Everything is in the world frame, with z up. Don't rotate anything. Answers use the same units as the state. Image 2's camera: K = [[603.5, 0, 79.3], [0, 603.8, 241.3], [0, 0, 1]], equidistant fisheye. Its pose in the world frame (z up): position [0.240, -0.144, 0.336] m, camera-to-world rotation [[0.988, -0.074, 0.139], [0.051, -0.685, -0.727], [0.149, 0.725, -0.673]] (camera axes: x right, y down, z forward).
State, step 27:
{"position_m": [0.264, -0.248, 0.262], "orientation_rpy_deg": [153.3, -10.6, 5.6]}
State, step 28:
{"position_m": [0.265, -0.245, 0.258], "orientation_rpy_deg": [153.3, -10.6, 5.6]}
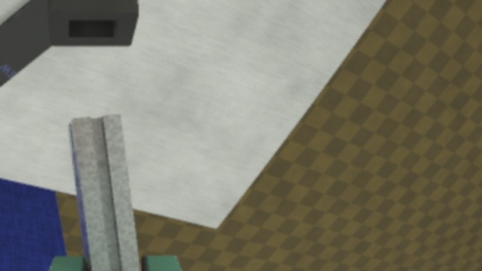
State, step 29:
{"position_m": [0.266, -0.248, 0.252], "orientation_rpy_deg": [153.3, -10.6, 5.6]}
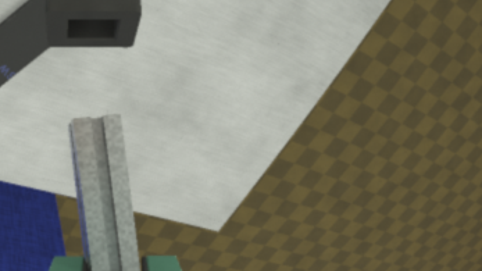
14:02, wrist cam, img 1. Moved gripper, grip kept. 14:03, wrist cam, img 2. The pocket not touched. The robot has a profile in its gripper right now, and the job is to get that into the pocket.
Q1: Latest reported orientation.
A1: [153.3, -10.6, 5.6]
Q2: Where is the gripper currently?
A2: [0.266, -0.248, 0.252]
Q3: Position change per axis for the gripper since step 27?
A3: [0.002, 0.000, -0.010]
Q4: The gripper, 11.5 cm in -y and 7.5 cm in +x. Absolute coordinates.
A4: [0.341, -0.363, 0.252]
